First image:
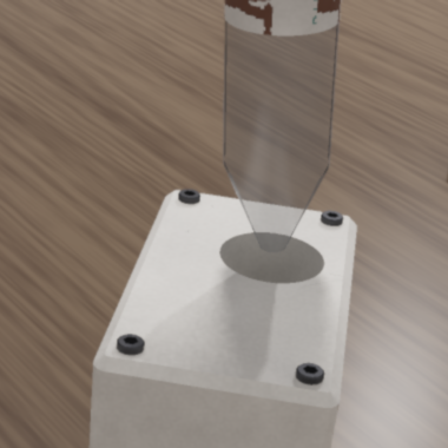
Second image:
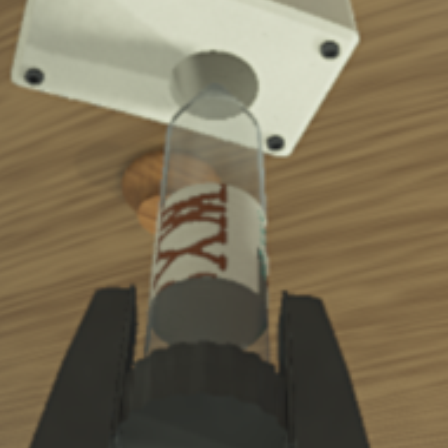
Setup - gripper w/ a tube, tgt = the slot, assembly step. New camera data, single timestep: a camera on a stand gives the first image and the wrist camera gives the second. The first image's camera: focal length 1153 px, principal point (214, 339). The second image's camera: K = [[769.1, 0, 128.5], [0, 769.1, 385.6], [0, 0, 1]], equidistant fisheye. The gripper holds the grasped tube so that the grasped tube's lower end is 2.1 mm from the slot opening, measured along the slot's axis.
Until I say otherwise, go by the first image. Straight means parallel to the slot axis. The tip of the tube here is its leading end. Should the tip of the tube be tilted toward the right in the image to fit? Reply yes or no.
no

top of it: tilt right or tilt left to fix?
right

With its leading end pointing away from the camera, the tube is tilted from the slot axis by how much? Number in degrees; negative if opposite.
2
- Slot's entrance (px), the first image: (272, 256)
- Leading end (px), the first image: (272, 246)
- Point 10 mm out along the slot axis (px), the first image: (278, 210)
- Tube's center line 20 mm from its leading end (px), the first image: (276, 151)
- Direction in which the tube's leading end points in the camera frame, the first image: [-0.01, 0.83, 0.55]
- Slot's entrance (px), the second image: (214, 86)
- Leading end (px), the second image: (215, 92)
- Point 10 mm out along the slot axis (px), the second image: (213, 113)
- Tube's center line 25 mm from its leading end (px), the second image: (213, 158)
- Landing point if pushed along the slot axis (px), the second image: (215, 86)
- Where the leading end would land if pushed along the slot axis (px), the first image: (271, 256)

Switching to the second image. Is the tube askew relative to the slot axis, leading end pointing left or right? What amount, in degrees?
0°

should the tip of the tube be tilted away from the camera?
no
